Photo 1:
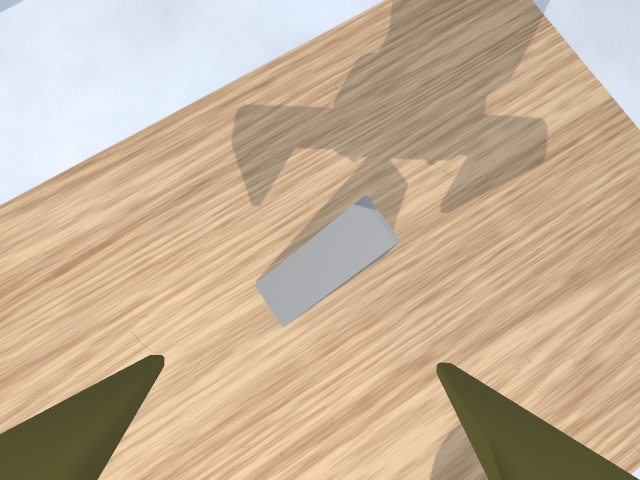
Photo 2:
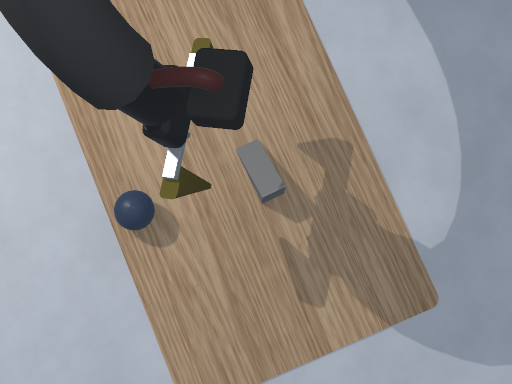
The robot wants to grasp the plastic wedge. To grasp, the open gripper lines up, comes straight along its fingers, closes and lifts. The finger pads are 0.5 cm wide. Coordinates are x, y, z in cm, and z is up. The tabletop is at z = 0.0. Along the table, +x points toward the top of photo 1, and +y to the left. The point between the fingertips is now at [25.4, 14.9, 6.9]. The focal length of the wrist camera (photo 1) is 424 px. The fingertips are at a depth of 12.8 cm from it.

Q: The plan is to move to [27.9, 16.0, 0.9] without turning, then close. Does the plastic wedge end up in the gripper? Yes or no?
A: No

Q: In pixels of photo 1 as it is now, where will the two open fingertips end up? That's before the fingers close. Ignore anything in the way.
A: [187, 295] and [370, 301]

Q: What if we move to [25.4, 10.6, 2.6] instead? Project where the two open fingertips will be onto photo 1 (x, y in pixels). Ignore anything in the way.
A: [308, 354] and [509, 359]

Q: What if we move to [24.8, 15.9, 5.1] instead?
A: [151, 376] and [394, 382]

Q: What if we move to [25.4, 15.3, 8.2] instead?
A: [133, 364] and [435, 372]

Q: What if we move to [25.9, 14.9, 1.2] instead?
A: [207, 339] and [396, 344]

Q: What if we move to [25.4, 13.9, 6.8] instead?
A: [200, 361] and [469, 368]

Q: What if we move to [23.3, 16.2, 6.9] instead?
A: [114, 437] and [397, 443]

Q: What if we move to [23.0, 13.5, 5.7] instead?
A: [215, 436] and [472, 442]
